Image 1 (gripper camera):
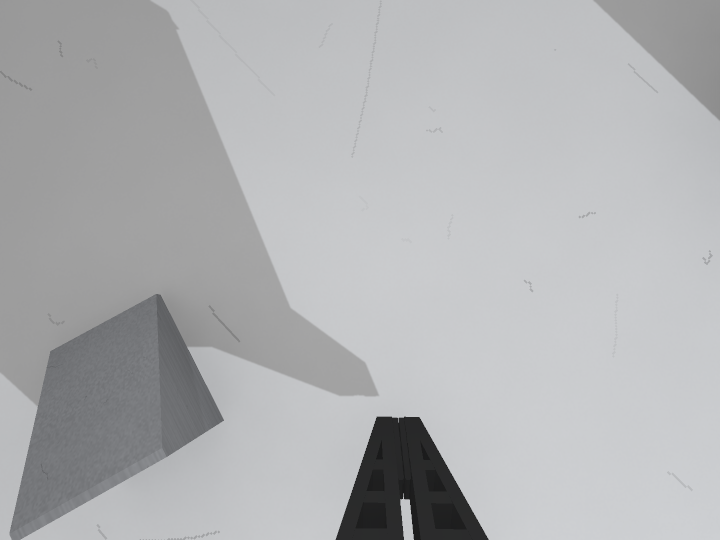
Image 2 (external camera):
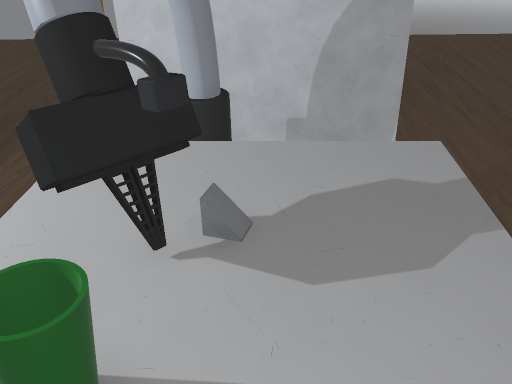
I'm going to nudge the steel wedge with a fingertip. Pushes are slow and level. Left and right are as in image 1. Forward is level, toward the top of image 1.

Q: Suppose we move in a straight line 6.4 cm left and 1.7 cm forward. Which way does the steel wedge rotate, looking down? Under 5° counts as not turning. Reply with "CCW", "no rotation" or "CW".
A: CCW
